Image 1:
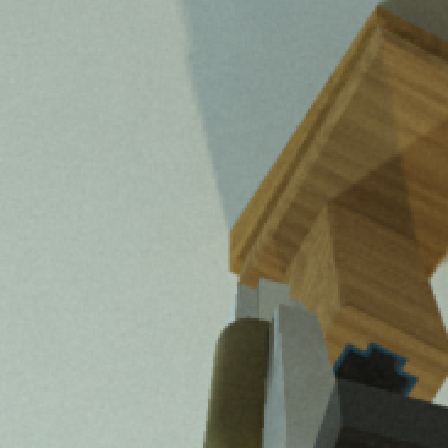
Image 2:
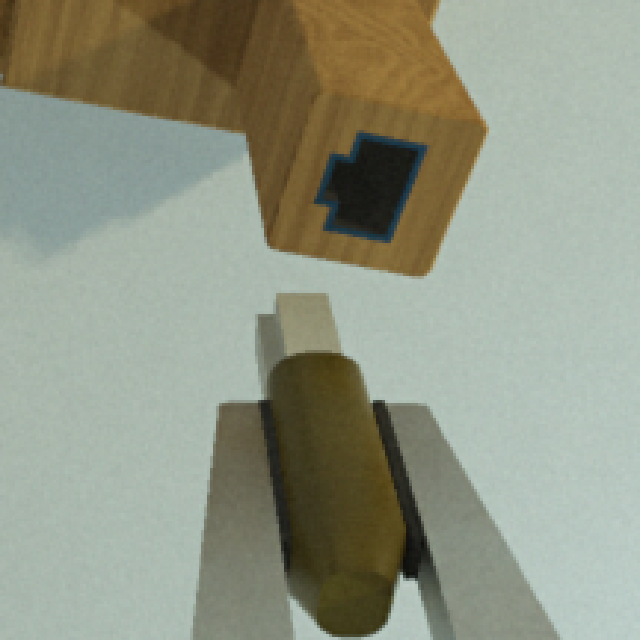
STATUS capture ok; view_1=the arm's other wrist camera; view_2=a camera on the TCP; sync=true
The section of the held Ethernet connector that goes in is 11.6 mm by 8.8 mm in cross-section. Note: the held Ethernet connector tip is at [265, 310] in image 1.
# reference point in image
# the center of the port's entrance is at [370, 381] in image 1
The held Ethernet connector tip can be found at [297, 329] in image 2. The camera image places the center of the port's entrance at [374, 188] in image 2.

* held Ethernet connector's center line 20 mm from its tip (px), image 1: [264, 372]
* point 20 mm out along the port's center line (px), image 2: [405, 276]
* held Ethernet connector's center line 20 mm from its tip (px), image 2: [317, 427]
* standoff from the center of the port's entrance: 0.02 cm
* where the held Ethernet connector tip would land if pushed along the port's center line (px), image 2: [297, 328]
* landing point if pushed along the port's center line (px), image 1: [265, 310]
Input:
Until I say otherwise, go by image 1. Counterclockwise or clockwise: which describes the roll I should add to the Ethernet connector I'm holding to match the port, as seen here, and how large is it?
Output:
Clockwise, 12.1°.
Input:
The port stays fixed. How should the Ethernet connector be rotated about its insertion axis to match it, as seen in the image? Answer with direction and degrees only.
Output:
clockwise 12.1 degrees
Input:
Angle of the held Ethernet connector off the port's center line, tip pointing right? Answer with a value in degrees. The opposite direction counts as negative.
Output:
0.0
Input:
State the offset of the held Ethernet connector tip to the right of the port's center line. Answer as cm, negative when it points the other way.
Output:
-1.64
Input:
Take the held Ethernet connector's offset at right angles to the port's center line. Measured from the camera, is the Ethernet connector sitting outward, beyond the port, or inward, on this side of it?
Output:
Inward
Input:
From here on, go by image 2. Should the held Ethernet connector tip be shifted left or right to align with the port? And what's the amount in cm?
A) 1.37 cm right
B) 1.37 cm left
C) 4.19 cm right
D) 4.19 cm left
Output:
A
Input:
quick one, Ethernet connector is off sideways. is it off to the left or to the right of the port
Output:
to the left
